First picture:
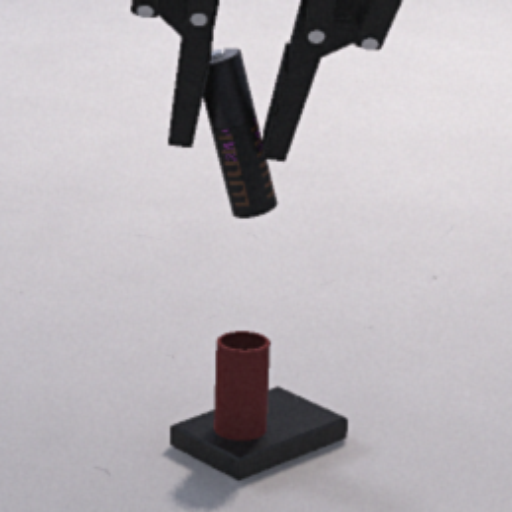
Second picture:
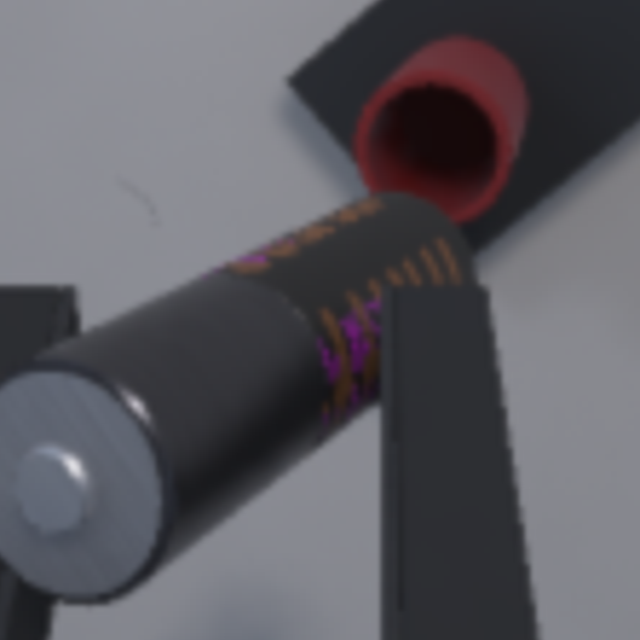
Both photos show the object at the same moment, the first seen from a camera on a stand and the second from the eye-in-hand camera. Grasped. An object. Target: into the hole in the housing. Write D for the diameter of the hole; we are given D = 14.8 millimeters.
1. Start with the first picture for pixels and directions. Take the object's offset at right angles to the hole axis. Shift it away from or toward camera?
Away
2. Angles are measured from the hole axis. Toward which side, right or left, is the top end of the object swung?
left
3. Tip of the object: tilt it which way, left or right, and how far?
15° to the left
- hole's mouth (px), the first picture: (243, 340)
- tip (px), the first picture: (255, 209)
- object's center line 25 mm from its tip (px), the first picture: (236, 134)
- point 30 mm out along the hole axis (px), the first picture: (246, 253)
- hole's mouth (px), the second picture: (432, 149)
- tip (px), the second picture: (398, 276)
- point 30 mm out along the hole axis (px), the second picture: (397, 207)
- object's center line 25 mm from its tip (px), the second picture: (262, 360)
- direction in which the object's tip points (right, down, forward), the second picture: [0.40, -0.09, 0.91]
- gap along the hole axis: 45.3 mm
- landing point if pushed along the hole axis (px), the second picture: (451, 173)
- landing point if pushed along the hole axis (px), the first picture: (250, 344)
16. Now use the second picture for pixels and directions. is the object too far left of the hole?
no
